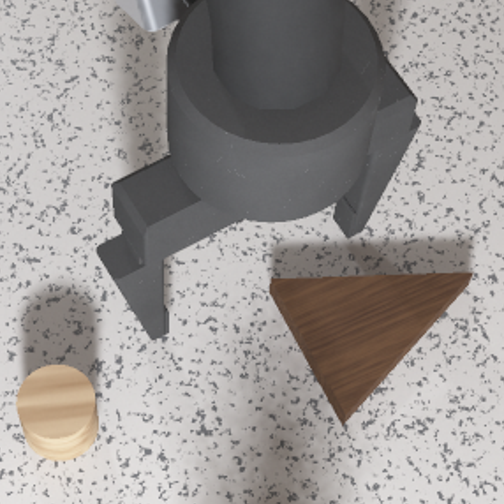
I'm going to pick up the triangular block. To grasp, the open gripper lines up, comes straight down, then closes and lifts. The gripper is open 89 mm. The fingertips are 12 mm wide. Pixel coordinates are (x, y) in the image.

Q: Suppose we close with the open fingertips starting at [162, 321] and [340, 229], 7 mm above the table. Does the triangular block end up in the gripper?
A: No.
